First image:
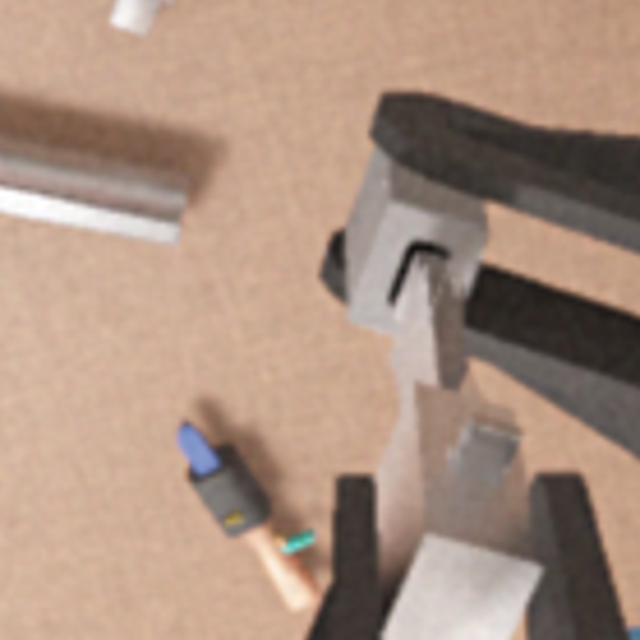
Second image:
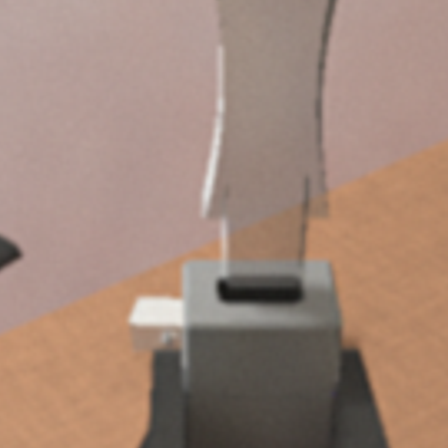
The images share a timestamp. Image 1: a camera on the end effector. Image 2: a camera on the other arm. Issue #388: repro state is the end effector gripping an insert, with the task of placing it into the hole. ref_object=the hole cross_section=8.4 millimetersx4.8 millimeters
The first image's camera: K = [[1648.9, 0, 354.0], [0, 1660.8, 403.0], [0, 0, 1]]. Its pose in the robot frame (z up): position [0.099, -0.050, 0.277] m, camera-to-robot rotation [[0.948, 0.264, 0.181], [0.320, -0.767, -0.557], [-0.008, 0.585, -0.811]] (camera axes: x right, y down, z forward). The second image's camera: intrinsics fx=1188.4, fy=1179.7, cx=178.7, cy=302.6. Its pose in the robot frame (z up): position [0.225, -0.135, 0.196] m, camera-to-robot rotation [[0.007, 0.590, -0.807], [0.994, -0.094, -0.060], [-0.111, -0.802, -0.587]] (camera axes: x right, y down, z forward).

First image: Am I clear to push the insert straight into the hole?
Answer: Yes. It's lined up and straight, so guide it straight in.
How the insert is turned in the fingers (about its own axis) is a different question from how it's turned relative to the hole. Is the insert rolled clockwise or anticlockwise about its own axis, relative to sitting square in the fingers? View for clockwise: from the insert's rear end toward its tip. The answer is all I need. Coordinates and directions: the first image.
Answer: Clockwise
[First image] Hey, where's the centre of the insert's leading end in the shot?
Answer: (422, 284)
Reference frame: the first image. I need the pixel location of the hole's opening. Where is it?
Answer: (418, 277)
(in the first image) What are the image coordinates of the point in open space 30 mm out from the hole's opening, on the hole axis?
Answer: (433, 423)
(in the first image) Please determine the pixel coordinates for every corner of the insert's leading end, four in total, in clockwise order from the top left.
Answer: (417, 248), (452, 259), (428, 320), (393, 310)
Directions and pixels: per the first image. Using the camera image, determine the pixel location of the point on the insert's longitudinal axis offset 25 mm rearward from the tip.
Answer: (436, 405)
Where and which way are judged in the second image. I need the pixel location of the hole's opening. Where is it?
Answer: (260, 289)
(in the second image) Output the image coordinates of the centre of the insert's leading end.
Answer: (262, 275)
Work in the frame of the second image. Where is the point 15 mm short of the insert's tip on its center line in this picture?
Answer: (268, 133)
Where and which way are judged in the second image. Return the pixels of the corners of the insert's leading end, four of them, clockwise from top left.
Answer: (222, 264), (299, 264), (303, 286), (224, 287)
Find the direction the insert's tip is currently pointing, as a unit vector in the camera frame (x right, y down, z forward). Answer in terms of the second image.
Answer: [0.00, 0.82, 0.58]
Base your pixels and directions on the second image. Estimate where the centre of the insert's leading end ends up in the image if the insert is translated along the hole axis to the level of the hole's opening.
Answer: (262, 291)
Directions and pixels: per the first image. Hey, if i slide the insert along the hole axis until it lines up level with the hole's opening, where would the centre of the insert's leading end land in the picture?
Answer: (422, 277)
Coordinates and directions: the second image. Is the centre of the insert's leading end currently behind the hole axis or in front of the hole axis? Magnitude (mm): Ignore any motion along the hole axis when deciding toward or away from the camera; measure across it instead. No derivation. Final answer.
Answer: 0.3 mm in front
